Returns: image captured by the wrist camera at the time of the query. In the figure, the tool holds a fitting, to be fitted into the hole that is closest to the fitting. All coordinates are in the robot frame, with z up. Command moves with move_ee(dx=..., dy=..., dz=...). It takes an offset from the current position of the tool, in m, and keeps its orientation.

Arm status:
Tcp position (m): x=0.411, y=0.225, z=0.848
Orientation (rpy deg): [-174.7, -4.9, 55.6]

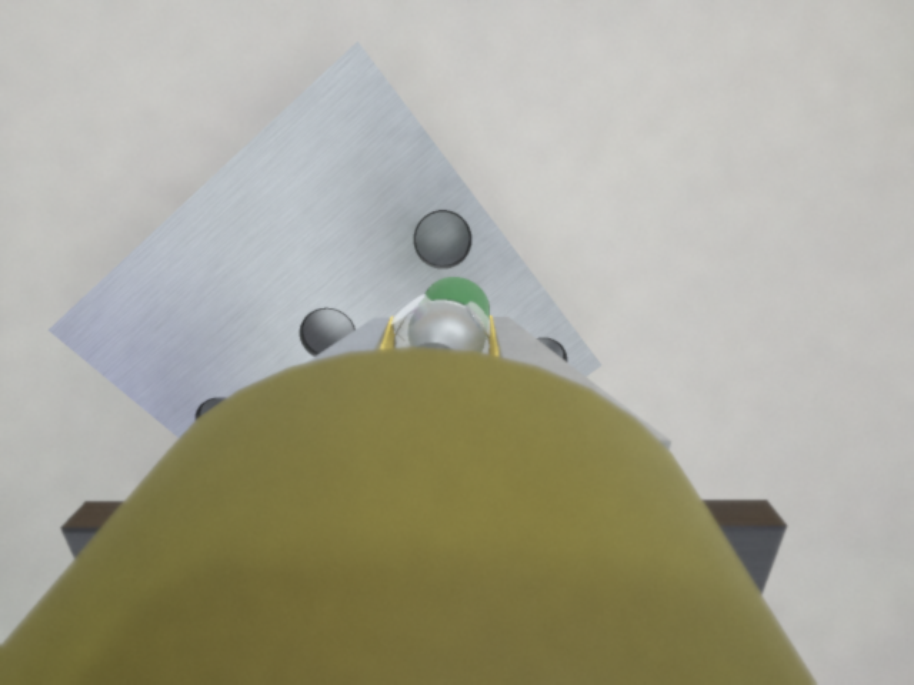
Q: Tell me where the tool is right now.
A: x=0.411, y=0.225, z=0.848
